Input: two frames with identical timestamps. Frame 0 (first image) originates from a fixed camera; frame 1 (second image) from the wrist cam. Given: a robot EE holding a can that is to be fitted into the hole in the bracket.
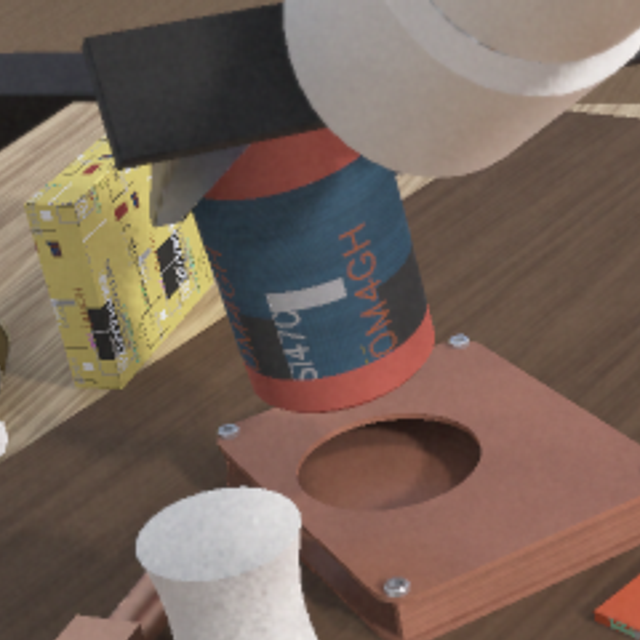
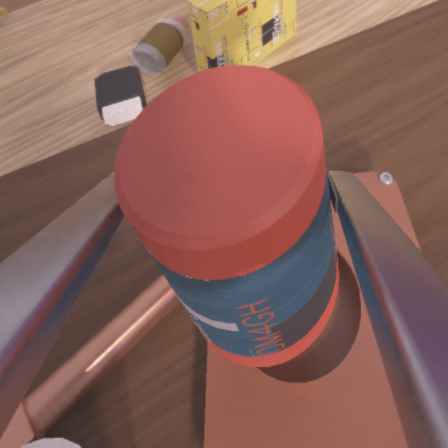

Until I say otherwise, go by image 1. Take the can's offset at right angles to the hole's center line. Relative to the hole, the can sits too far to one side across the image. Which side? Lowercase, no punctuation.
left

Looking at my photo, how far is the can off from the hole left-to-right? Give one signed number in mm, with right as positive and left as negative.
-8.2 mm

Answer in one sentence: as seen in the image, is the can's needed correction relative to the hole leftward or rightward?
Its needed correction is rightward.

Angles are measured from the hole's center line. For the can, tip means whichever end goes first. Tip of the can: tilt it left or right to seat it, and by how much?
Left by 6.1°

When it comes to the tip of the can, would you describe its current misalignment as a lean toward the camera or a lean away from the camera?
Away

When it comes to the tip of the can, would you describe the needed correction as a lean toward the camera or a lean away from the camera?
Toward

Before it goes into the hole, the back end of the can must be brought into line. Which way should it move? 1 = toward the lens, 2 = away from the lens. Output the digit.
2

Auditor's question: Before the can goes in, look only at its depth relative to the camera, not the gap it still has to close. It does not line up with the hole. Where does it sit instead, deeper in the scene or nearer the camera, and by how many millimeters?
Nearer the camera, 11.3 mm
